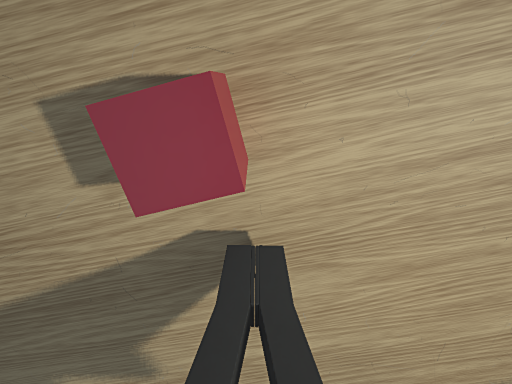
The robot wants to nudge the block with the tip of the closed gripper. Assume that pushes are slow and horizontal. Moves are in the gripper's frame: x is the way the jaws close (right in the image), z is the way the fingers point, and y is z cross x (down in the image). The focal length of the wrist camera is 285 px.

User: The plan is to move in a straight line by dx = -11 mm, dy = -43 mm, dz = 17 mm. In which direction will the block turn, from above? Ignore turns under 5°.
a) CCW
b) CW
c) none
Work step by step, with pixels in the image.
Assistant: The push goes from (255, 259) to (224, 149).
In the image, it goes mostly up.
The center of mass is at (184, 138). Projected to the push's height, it's at (188, 135).
The push's line passes right of the center of mass.
Pushing up, right of the center of mass, turns it counterclockwise.
Answer: a

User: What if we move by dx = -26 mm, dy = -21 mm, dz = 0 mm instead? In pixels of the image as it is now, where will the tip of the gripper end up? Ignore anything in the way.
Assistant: (185, 226)

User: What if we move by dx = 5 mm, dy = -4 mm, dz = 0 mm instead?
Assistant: (267, 254)
